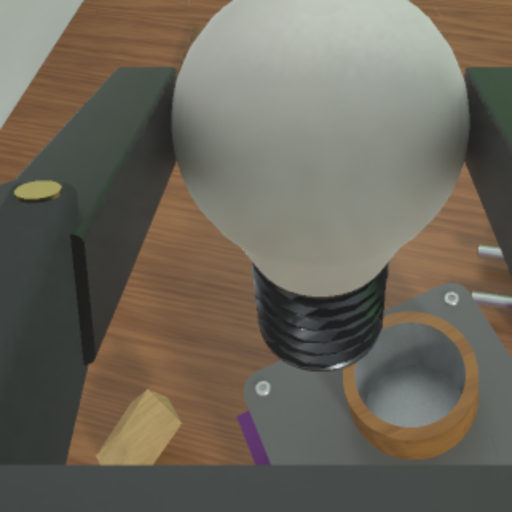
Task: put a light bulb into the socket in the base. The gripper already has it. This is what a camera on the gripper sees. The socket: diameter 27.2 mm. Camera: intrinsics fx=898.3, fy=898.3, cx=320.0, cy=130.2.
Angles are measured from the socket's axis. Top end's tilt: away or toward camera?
away

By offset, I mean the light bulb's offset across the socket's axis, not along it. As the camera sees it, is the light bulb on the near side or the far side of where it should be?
the near side

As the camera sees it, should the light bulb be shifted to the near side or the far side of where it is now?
the far side

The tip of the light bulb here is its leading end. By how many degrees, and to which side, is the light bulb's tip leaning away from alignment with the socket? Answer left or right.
8 degrees, left

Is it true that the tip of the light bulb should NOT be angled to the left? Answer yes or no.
yes
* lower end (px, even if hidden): (320, 319)
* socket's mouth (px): (409, 372)
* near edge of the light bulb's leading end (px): (329, 370)
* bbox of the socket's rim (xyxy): [354, 322, 465, 427]
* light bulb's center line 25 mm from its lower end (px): (320, 241)
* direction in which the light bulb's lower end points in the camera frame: [0.00, 0.72, 0.70]
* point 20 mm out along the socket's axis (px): (405, 336)
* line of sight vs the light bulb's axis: 34°
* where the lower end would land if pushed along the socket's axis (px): (345, 406)
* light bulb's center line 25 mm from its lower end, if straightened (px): (302, 255)
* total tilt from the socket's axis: 10°
